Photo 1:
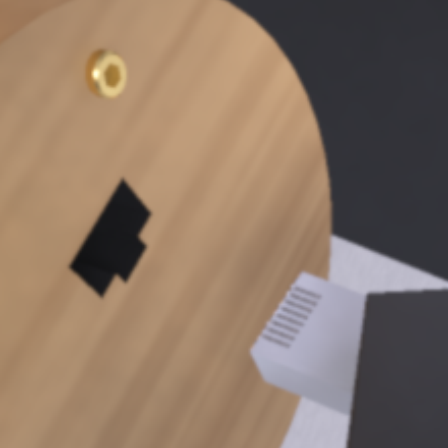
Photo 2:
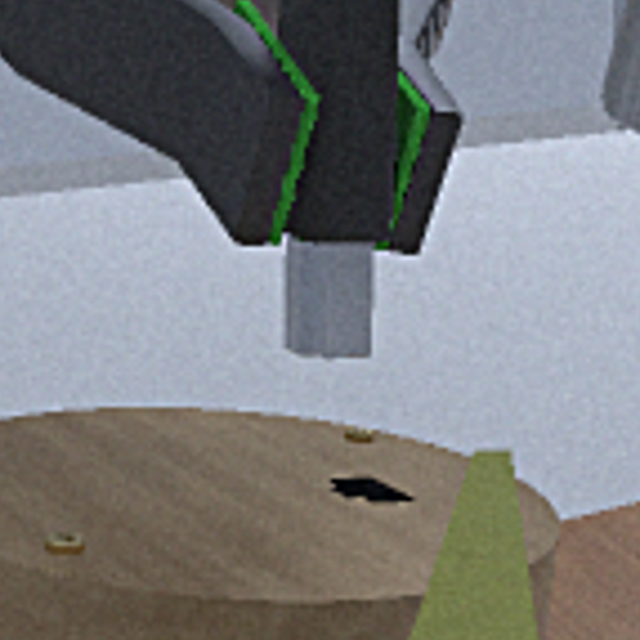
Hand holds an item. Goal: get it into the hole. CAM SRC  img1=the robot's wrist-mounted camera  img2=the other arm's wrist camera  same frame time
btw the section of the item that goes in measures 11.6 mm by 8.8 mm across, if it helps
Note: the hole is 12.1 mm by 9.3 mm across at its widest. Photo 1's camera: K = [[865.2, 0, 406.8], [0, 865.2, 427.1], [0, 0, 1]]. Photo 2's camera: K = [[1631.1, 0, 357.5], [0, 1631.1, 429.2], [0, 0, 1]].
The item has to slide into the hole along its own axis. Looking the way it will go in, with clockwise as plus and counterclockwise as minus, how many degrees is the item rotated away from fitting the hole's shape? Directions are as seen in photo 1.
+8°
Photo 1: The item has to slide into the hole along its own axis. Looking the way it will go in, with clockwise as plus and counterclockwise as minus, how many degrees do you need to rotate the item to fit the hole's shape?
-8°
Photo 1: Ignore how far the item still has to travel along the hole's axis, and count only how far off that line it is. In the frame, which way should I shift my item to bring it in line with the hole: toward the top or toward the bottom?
top
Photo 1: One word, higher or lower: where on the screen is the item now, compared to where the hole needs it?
lower
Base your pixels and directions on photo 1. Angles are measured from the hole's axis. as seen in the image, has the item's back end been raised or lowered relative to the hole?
it's been lowered.
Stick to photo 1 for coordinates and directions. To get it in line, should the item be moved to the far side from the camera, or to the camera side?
To the camera side, 8.0 mm.
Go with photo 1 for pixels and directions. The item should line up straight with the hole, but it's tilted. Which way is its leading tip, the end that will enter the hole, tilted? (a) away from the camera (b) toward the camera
b
